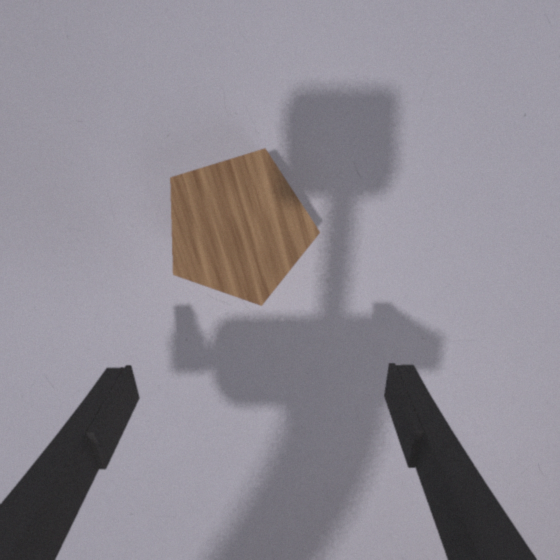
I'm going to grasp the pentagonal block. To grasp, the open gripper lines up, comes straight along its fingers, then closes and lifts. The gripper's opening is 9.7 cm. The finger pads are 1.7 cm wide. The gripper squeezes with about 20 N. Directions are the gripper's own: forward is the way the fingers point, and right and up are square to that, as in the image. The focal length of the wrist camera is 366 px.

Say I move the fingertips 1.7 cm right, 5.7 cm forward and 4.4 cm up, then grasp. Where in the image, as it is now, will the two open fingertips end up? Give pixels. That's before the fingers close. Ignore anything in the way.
[196, 226] and [402, 223]

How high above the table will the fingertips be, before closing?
2.0 cm

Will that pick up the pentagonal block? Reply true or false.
false
